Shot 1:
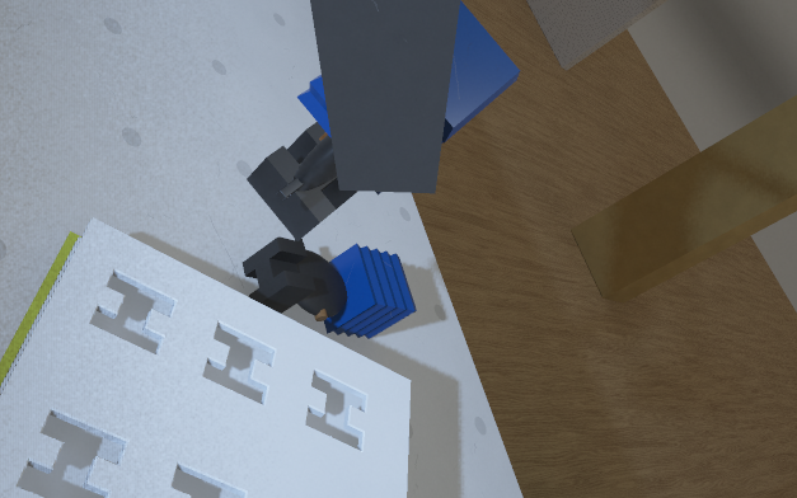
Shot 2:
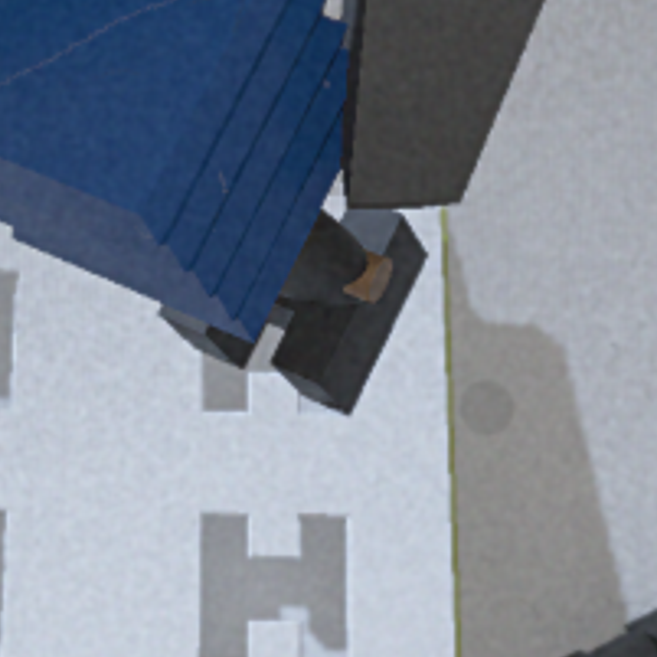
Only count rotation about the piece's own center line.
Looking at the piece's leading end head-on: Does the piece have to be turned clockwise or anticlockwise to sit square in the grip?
Clockwise
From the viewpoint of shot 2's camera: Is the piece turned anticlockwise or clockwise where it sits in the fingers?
Clockwise
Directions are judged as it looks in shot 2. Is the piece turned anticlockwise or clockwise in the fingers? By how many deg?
28° clockwise
